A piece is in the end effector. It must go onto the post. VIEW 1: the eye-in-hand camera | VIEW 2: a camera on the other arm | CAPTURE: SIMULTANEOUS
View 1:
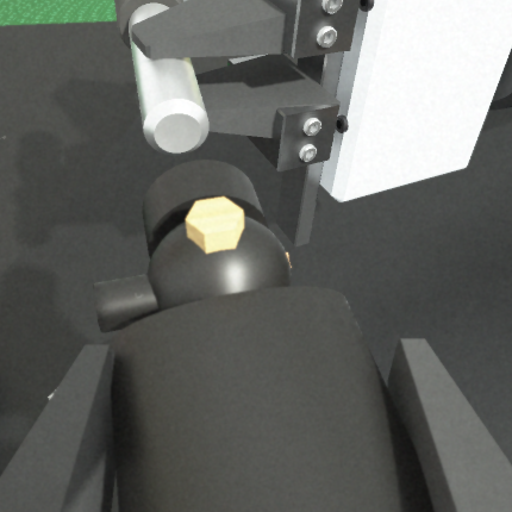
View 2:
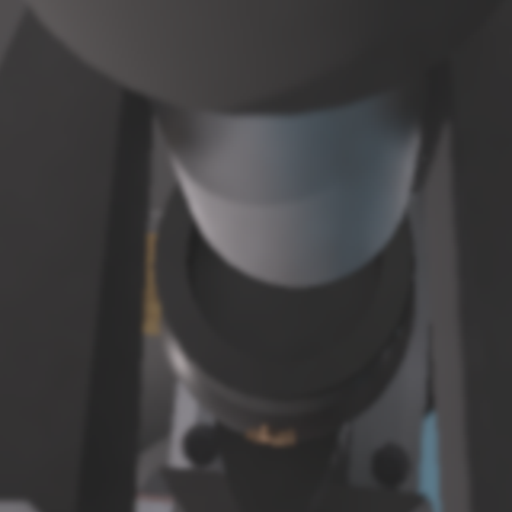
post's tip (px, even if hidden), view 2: x=299, y=173
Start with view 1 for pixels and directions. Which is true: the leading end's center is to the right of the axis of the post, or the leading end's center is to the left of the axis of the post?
right
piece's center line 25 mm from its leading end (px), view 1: x=227, y=312
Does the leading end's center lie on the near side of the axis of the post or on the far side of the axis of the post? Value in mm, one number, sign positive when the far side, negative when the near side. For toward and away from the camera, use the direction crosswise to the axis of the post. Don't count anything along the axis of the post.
-2
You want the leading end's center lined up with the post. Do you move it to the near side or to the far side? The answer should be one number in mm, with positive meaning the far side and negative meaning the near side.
2
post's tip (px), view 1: x=177, y=133
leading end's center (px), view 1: x=199, y=206
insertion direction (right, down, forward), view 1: [-0.22, -0.68, 0.70]
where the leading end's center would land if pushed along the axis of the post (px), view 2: x=272, y=184
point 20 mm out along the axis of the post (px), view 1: x=191, y=193
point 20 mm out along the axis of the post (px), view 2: x=304, y=232
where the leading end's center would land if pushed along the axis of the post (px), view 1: x=181, y=126
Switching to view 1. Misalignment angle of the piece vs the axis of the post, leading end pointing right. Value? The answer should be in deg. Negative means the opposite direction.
-1
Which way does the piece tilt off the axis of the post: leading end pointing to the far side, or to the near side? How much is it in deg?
1 degree to the far side
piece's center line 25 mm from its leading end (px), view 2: x=287, y=308
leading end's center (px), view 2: x=283, y=256
